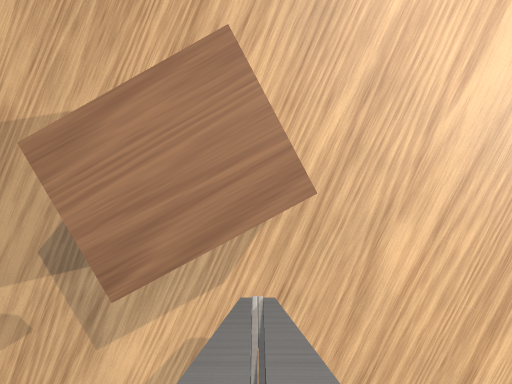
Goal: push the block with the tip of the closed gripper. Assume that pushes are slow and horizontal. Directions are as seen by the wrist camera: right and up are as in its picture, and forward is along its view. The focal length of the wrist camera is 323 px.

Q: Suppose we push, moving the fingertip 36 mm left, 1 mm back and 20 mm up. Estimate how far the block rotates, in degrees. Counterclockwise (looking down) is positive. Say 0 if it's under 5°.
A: -23

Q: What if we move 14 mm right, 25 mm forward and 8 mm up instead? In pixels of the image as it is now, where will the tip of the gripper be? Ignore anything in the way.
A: (294, 263)

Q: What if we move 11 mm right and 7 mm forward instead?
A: (290, 299)
